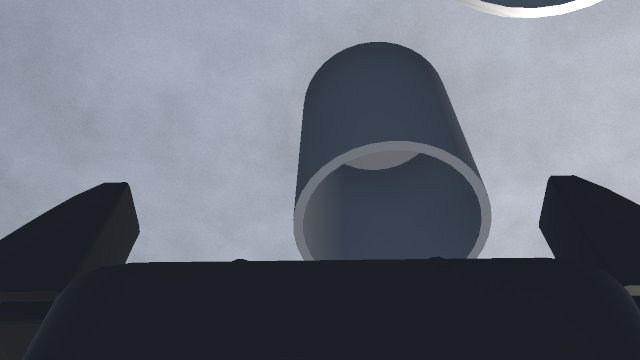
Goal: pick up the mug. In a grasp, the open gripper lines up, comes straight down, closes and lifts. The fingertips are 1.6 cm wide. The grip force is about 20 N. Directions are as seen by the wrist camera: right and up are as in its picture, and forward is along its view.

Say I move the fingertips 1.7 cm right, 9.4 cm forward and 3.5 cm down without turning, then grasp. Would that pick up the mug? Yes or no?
Yes

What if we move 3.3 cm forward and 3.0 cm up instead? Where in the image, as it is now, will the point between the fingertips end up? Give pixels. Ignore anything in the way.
(334, 104)

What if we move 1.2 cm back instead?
(338, 206)

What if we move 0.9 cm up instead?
(337, 171)

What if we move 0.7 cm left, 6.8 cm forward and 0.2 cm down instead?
(312, 203)

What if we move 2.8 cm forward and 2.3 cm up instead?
(334, 124)

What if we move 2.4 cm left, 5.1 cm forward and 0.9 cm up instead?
(264, 172)

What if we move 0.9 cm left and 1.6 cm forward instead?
(304, 201)

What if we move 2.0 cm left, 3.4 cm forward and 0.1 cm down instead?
(270, 203)
